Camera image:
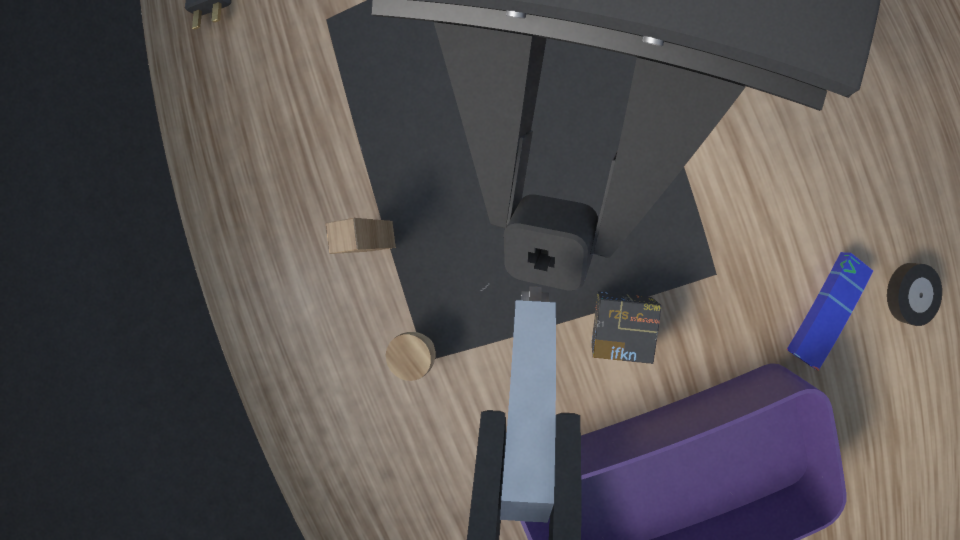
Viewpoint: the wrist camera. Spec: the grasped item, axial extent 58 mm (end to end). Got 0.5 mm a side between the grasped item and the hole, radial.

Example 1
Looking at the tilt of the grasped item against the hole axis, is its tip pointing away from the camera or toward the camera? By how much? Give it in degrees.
away, 3°
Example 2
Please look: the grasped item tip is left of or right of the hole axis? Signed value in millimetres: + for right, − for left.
+2.2
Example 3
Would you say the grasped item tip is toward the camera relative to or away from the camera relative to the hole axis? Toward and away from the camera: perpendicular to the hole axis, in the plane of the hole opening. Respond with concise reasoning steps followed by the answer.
Tip at (534, 295), hole at (541, 259)
Gap along the axis ≈ 16.8 mm
Pushed straight in, it lands at (551, 255)
Its miss has a component of 8.1 px toward the camera
Scale that way ≈ 2.55 px/mm
Offset = 8.1 / 2.55 = 3.2 mm
Answer: toward
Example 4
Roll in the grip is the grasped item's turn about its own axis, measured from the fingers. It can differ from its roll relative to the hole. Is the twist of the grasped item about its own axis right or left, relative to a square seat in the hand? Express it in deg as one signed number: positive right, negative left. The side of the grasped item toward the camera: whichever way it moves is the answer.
+3
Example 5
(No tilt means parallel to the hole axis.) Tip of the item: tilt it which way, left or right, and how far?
15° to the right
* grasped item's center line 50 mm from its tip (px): (527, 473)
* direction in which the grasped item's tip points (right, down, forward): [0.10, -0.69, 0.72]
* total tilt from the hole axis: 16°
